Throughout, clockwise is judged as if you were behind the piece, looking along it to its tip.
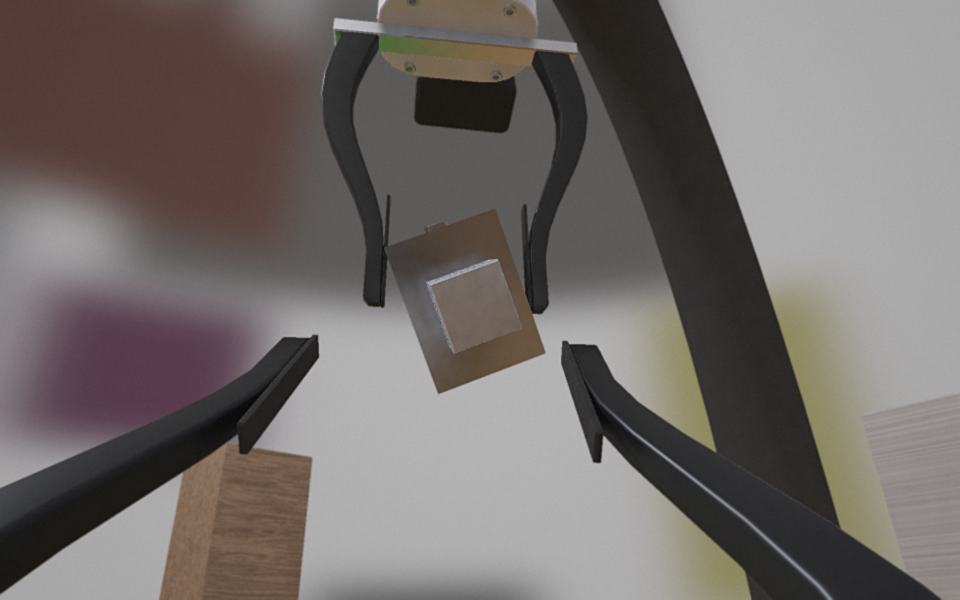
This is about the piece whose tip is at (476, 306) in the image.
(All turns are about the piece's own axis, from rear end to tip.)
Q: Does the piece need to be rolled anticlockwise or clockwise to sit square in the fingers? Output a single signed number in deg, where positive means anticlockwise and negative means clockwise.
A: 23
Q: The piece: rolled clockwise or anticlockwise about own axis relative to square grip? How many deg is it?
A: 23° clockwise
